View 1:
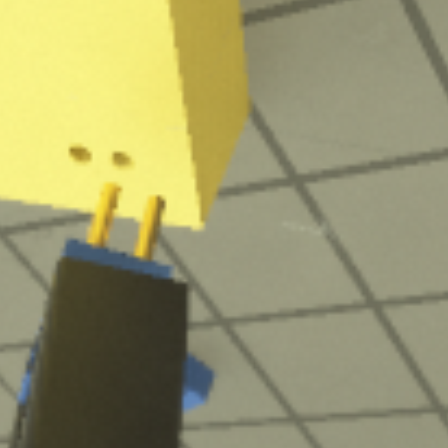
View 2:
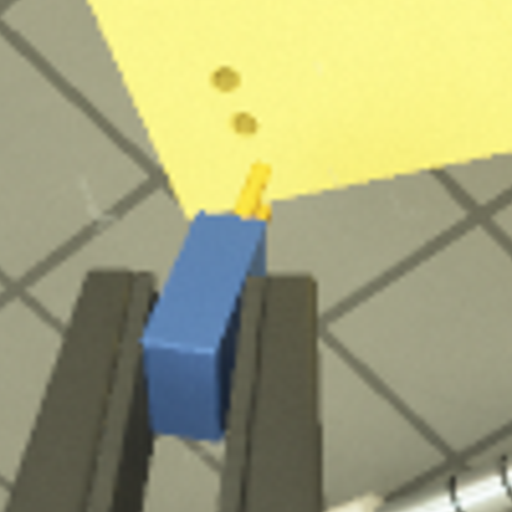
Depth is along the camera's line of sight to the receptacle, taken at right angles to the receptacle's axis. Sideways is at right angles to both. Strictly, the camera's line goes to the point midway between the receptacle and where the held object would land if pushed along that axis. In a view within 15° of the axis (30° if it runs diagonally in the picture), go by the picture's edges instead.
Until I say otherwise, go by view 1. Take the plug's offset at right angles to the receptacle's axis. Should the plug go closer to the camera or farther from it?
Farther

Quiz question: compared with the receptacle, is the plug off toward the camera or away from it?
Toward it

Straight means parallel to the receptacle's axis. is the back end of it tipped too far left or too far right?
right

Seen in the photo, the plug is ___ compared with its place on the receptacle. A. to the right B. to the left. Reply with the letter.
A

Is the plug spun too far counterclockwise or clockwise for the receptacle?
Clockwise

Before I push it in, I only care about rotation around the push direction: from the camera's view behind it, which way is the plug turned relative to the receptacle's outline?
Clockwise
